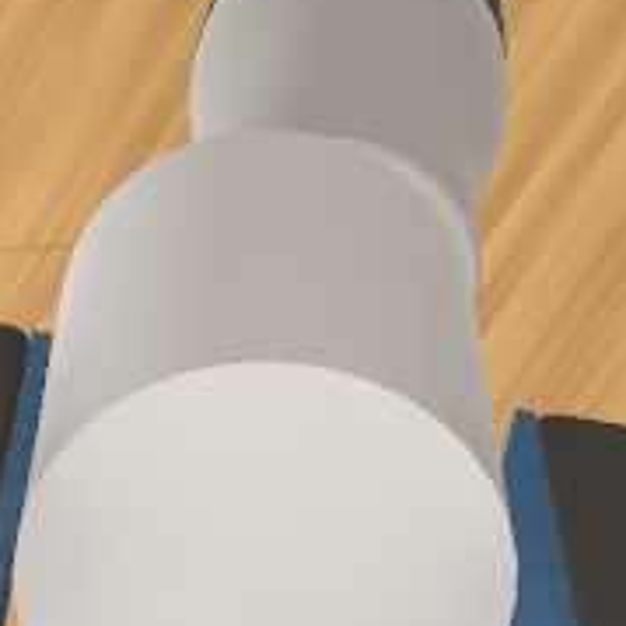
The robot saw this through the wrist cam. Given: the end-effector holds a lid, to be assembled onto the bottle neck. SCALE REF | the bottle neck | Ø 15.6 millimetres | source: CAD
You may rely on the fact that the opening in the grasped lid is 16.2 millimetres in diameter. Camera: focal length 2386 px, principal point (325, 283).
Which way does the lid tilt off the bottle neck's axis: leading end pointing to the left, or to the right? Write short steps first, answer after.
Leading end at (267, 318)
20 mm back along its center line: (265, 535)
If it were straight, that would be at (238, 507)
The difference has a component of 30.2 px to the right
At about 24.44 px/mm, that's 30.2 / 24.44 = 1.2 mm
Its tail end leans asin(1.2 / 20) = 3° that way, so its leading end points to the left
=> left

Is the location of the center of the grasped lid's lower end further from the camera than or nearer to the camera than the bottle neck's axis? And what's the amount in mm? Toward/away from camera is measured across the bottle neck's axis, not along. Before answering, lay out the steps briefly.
Leading end at (267, 318), bottle neck at (332, 280)
Gap along the axis ≈ 9.3 mm
Pushed straight on, it lands at (278, 249)
Its miss has a component of 24.5 px nearer to the camera
Scale that way ≈ 17.78 px/mm
Offset = 24.5 / 17.78 = 1.4 mm
=> nearer, 1.4 mm

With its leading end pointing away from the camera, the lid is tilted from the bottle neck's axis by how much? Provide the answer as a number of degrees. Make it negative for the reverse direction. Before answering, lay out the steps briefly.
Leading end at (267, 318)
20 mm back along its center line: (265, 535)
If it were straight, that would be at (238, 507)
The difference has a component of 25.9 px further from the camera
At about 21.72 px/mm, that's 25.9 / 21.72 = 1.2 mm
Its tail end leans asin(1.2 / 20) = 3° that way, so its leading end points nearer to the camera
=> -3

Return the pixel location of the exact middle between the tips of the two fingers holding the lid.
(263, 480)

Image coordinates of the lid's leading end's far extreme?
(246, 494)

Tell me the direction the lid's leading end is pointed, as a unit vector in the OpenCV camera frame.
[-0.02, -0.43, 0.90]

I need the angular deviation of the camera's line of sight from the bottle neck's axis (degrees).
22°

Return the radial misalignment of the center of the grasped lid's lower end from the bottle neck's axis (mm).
3.3 mm
